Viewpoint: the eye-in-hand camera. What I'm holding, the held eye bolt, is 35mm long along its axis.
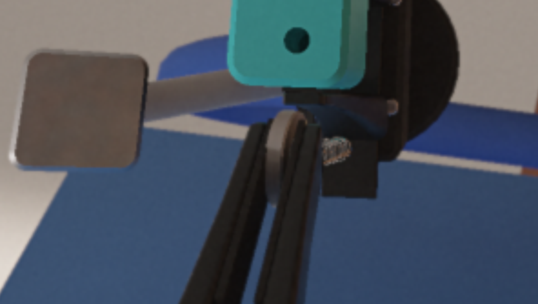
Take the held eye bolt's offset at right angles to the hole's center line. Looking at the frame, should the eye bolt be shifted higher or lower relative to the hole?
Higher
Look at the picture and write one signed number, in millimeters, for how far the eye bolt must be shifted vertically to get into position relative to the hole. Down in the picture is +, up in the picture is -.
-18.4 mm
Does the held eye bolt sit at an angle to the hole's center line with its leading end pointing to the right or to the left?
Right
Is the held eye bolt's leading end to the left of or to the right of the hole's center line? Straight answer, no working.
Right
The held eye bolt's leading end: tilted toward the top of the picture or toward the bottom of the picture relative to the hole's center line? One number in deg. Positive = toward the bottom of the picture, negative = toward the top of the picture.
1
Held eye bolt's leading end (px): (340, 148)
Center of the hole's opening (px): (296, 40)
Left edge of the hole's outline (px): (283, 40)
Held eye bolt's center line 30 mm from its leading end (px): (285, 159)
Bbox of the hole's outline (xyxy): [283, 27, 310, 53]
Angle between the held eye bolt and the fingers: 38 degrees
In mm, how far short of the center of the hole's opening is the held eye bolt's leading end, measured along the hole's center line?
Can't tell exactly from nearly end-on: probably 0 to 6 mm. A look from the side would help.
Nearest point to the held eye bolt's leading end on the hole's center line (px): (296, 40)
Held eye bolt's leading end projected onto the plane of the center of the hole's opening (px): (340, 148)
